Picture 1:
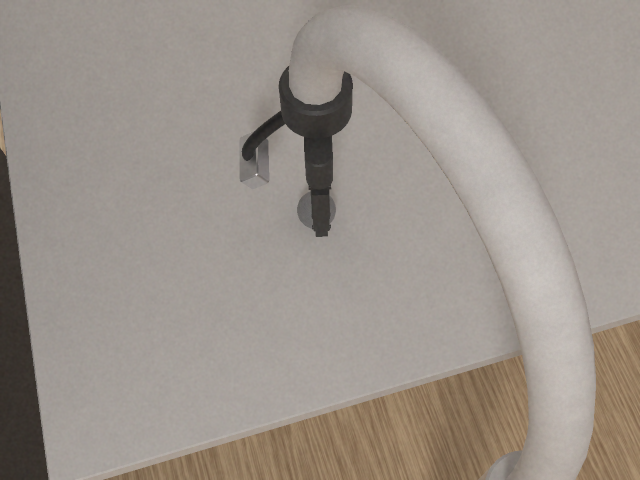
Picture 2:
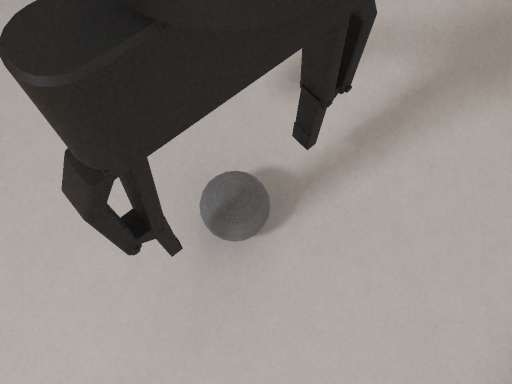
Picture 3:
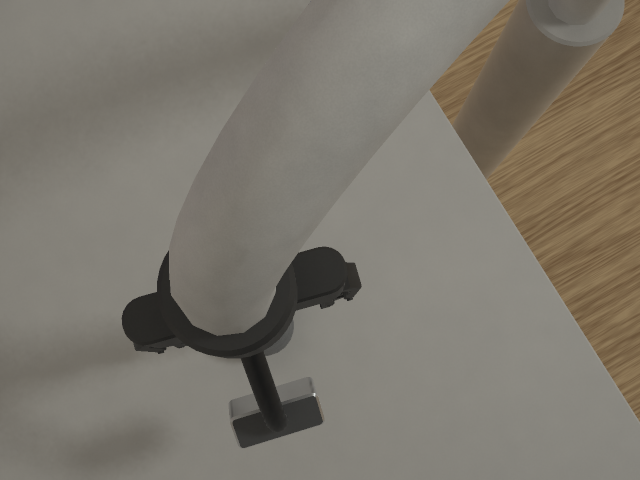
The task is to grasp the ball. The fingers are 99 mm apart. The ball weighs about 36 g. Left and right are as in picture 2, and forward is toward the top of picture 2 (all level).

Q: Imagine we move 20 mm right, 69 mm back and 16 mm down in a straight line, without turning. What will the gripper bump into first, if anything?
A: Nothing
